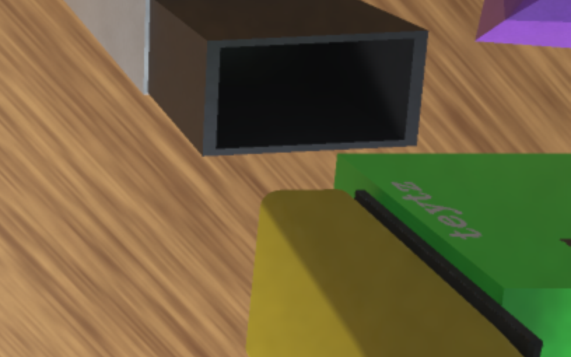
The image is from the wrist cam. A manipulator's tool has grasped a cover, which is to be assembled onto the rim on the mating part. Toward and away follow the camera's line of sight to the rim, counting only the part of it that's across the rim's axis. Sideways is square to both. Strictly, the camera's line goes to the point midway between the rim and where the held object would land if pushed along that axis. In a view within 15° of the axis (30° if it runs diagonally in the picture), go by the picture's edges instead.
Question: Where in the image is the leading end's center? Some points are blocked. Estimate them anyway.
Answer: [493, 247]
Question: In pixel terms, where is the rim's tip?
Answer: [313, 94]
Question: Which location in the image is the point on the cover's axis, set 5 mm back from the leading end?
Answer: [531, 275]
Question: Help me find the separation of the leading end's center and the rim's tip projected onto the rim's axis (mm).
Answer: 29.9 mm
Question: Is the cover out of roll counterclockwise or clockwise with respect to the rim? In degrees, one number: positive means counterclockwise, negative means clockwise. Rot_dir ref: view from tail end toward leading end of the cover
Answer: -2
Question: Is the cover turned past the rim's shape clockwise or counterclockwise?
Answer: clockwise
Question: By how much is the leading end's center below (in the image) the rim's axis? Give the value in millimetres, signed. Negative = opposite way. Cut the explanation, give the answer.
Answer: 2.0
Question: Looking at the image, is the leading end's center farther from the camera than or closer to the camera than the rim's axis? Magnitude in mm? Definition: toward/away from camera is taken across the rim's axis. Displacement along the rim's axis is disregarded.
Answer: farther, 5.8 mm
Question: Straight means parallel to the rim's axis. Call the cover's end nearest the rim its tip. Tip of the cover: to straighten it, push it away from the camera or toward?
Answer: Toward
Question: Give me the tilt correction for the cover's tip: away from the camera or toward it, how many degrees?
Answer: Toward the camera, 2°
